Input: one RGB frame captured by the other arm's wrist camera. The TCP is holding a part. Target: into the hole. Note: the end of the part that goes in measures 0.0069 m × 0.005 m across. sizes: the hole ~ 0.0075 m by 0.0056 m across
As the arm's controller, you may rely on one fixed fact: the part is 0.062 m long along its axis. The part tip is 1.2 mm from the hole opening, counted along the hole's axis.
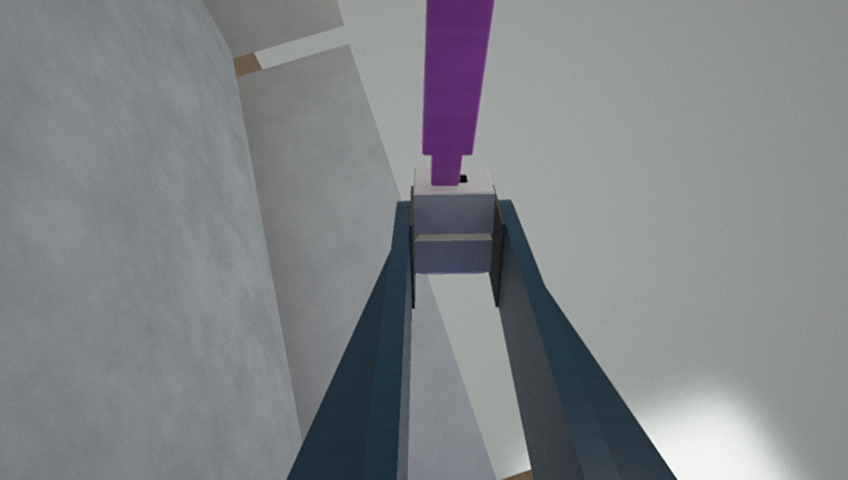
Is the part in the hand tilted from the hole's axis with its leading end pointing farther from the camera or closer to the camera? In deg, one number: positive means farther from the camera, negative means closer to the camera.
23
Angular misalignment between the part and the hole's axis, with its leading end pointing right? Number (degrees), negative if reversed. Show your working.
Leading end at (444,178)
30 mm back along its center line: (453,71)
If it were straight, that would be at (445,48)
The difference has a component of 8.7 px right
At about 4.88 px/mm, that's 8.7 / 4.88 = 1.8 mm
Its tail end leans asin(1.8 / 30) = 3° that way, so its leading end points left
So: -3
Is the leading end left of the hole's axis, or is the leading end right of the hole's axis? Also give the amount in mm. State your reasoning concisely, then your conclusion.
Leading end at (444,178), hole at (452,178)
Gap along the axis ≈ 1.2 mm
Pushed straight in, it lands at (444,183)
Its miss has a component of 7.8 px left
Scale that way ≈ 4.04 px/mm
Offset = 7.8 / 4.04 = 1.9 mm
So: left, 1.9 mm
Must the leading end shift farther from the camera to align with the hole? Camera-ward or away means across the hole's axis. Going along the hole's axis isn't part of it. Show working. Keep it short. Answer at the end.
Leading end at (444,178), hole at (452,178)
Gap along the axis ≈ 1.2 mm
Pushed straight in, it lands at (444,183)
Its miss has a component of 4.7 px closer to the camera
Scale that way ≈ 1.55 px/mm
Offset = 4.7 / 1.55 = 3.0 mm
So: yes
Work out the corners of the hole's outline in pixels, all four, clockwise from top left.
(437,174), (466,174), (468,182), (437,183)
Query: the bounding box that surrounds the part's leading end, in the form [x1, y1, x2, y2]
[429, 171, 459, 186]
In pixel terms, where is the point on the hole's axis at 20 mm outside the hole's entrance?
(453,97)
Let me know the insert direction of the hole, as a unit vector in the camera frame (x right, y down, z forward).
[0.01, 0.87, 0.49]
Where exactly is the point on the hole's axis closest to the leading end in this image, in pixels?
(452,174)
